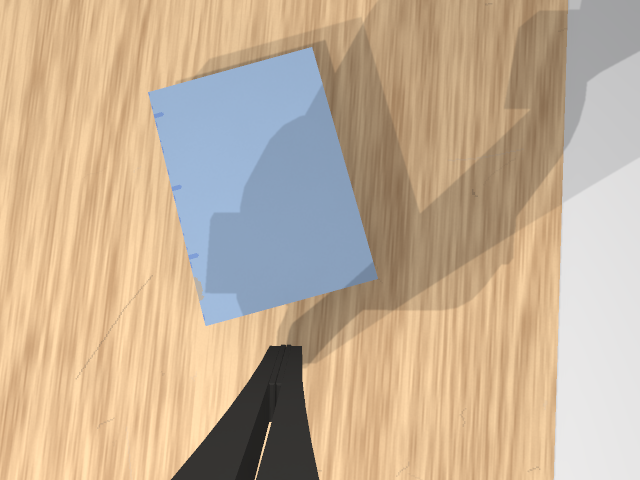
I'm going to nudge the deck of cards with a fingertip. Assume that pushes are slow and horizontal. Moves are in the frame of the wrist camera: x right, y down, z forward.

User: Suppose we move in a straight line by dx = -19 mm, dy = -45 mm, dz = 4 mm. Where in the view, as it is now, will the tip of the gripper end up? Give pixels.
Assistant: [233, 232]

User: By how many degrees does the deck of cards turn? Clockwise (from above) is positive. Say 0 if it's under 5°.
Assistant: 21
